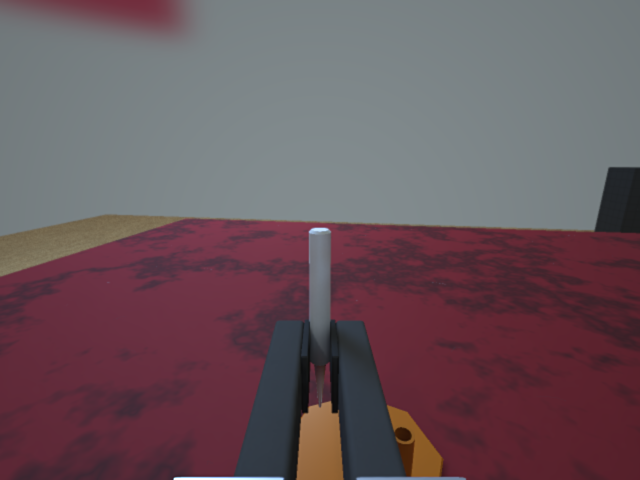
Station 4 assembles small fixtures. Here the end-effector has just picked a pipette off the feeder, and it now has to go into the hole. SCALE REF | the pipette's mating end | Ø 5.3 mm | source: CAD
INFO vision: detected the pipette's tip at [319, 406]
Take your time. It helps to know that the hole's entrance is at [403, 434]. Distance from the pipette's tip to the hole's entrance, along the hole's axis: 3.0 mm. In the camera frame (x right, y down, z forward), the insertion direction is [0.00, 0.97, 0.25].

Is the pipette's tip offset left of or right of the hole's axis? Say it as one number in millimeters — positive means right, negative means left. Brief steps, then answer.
Tip at [319, 406], hole at [403, 434]
Gap along the axis ≈ 3.0 mm
Pushed straight in, it lands at [319, 412]
Its miss has a component of 84.1 px left
Scale that way ≈ 2.4 px/mm
Offset = 84.1 / 2.4 = 35.0 mm
=> -35.0
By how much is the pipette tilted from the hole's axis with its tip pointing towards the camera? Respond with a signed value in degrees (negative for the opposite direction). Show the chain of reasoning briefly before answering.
If it were straight, the pipette would be seen about 48° from end-on
It's seen about 48° from end-on
Its top leans 48 - 48 = 0°
=> 0
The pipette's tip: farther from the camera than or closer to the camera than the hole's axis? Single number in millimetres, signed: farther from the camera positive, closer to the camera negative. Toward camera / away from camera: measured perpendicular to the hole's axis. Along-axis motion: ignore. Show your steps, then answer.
Tip at [319, 406], hole at [403, 434]
Gap along the axis ≈ 3.0 mm
Pushed straight in, it lands at [319, 412]
Its miss has a component of 11.4 px farther from the camera
Scale that way ≈ 1.9 px/mm
Offset = 11.4 / 1.9 = 6.0 mm
=> 6.0
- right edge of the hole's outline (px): [411, 435]
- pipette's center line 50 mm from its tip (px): [319, 301]
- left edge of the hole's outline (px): [394, 433]
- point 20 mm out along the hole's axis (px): [406, 392]
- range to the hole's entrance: 15.4 cm
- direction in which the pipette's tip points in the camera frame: [0.00, 0.97, 0.24]
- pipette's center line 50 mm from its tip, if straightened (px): [319, 301]
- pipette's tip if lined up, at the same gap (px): [403, 428]
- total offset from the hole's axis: 35.6 mm
